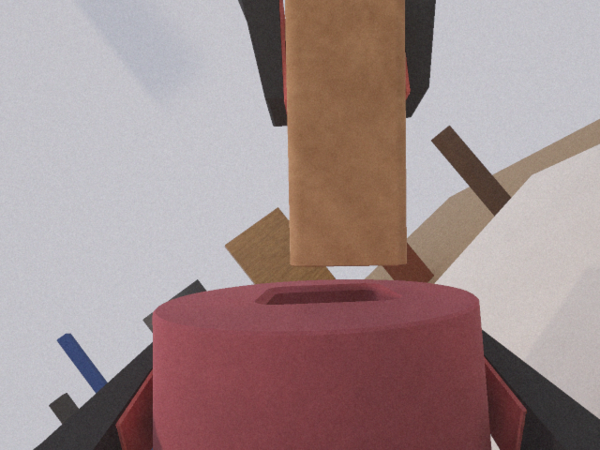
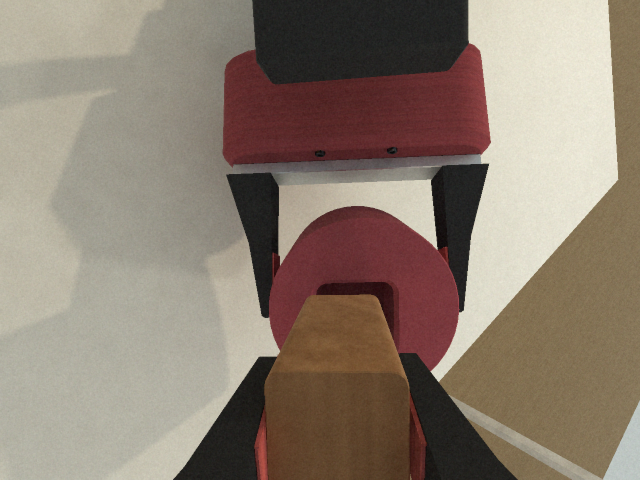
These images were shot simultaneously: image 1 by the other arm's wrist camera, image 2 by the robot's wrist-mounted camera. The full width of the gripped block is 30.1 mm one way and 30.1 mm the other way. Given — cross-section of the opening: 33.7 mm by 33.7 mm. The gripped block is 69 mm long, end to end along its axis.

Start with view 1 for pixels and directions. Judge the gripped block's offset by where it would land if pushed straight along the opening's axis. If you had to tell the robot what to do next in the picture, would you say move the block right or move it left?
I'd say move it left.

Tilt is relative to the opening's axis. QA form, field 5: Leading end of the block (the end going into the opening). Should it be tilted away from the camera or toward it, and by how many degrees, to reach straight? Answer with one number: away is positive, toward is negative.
-6.4°

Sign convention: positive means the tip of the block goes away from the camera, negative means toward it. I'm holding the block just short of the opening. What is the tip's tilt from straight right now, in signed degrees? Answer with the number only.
6.4

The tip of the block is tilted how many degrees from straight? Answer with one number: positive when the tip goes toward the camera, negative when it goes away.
-6.4°

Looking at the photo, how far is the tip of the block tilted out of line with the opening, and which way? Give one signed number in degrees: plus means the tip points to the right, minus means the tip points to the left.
-1.8°

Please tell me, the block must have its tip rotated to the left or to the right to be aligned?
To the right.

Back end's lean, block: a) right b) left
a
